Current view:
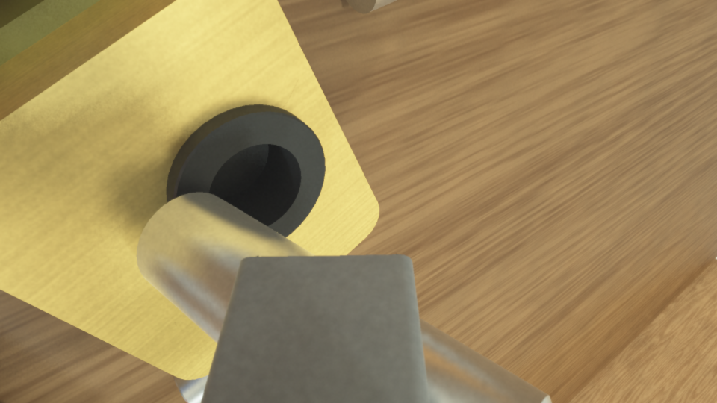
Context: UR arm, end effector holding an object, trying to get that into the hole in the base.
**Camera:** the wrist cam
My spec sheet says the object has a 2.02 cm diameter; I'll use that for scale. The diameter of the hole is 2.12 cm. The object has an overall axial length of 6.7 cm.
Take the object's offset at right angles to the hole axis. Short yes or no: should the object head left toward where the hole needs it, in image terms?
No

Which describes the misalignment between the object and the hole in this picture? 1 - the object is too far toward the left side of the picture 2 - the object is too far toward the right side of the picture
1

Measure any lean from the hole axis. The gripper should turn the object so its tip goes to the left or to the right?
So the tip goes to the right.
